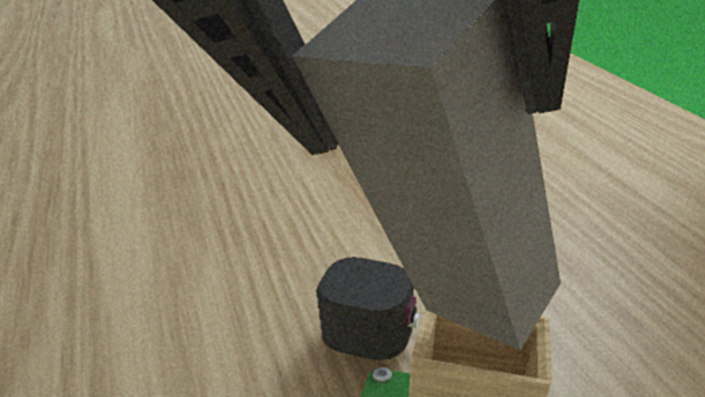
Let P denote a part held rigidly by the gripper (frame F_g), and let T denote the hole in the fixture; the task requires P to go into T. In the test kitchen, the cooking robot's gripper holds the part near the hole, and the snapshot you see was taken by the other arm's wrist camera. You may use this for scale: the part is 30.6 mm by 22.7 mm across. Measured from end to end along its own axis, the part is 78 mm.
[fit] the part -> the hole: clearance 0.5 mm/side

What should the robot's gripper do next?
Tilt the part's back end 17° right and 22° farther from the camera, pivoting on its tip. Twist it 28° counterclockwise, as seen from its back end. Then slide it straight in.
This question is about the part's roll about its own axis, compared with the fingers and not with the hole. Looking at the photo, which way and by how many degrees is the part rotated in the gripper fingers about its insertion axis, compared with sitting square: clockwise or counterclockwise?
clockwise, 28°
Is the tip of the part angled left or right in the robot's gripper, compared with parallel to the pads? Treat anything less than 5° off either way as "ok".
ok
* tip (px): (491, 297)
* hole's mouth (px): (484, 336)
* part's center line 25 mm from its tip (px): (470, 237)
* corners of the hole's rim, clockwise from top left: (437, 304), (538, 321), (539, 373), (425, 353)
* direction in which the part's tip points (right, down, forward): [0.30, 0.60, 0.74]
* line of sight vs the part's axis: 38°
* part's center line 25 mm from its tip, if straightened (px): (506, 216)
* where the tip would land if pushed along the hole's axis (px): (484, 336)
